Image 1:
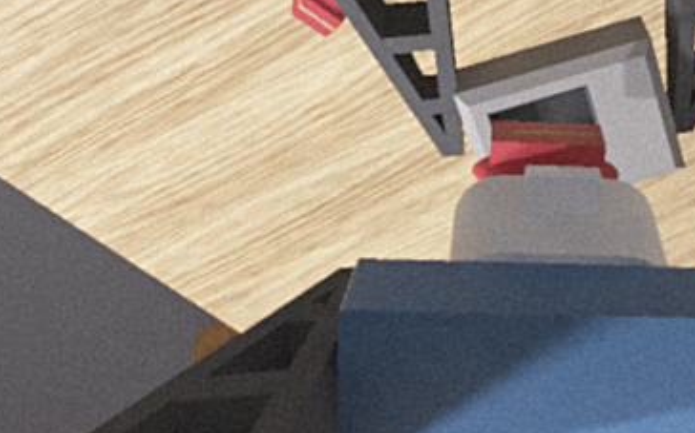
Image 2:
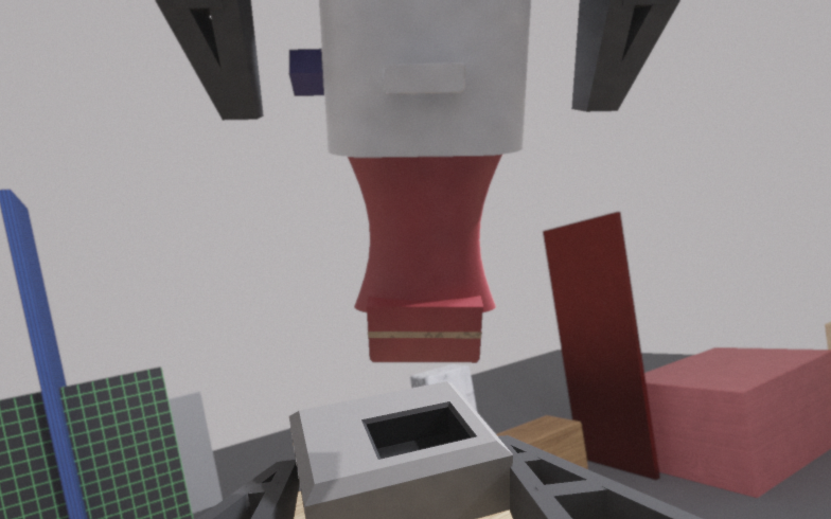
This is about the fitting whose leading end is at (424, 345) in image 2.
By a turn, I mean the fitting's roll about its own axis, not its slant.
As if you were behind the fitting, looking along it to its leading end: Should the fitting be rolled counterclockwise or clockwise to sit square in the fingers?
counterclockwise
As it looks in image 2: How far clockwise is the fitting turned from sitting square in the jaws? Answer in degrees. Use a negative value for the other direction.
7
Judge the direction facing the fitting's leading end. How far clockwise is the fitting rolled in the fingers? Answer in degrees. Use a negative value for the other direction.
-7
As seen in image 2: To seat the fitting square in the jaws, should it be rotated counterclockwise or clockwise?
counterclockwise
